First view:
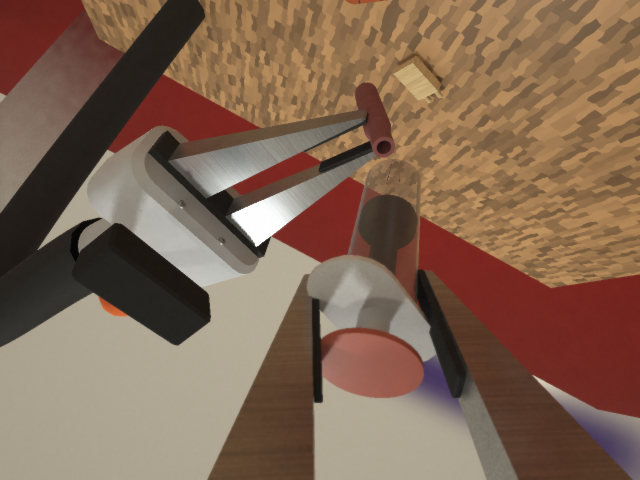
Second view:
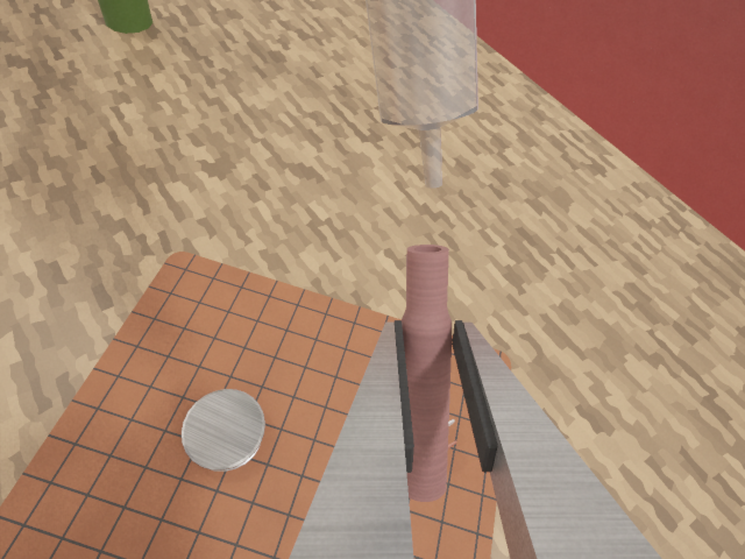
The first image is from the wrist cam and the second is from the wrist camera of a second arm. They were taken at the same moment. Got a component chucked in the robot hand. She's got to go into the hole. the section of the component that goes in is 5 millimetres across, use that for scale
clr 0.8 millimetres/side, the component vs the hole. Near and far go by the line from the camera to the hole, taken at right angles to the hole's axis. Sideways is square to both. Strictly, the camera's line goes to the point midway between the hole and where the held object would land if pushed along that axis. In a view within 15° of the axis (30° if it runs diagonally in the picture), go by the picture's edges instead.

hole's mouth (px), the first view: (383, 147)
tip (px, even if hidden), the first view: (395, 163)
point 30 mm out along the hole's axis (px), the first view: (395, 182)
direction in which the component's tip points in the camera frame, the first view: [0.21, -0.63, 0.75]
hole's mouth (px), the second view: (427, 249)
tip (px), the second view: (433, 185)
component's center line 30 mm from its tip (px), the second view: (423, 44)
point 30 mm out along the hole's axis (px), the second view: (430, 117)
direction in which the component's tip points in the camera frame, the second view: [0.14, 0.87, 0.48]
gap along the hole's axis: 14.9 mm
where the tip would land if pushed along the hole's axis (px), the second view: (432, 246)
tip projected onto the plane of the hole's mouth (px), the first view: (390, 147)
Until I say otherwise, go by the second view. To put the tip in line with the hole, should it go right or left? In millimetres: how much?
left, 1.1 mm
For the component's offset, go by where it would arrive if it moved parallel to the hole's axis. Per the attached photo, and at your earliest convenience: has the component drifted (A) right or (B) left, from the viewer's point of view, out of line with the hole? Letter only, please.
A
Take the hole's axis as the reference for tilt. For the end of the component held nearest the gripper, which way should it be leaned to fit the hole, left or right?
right
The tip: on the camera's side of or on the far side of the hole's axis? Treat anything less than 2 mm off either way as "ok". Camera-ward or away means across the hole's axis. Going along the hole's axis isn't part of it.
far side
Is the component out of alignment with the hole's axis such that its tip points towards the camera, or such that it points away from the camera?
away
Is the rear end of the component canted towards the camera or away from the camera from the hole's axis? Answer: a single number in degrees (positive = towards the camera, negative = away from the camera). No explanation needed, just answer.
13
